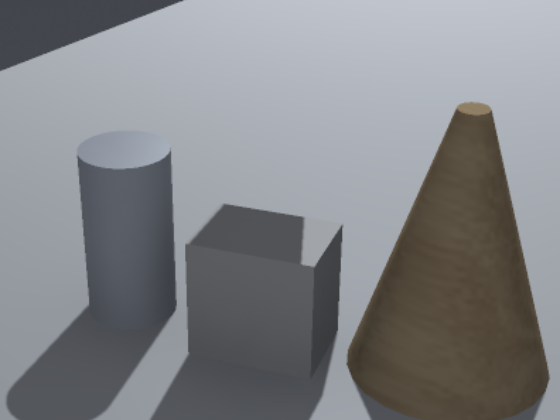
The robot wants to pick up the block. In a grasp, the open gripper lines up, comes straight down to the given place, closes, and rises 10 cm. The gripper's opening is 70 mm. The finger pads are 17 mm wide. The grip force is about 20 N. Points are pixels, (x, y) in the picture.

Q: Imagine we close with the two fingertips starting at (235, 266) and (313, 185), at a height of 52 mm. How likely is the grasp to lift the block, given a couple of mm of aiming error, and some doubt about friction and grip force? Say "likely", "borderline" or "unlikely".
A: unlikely
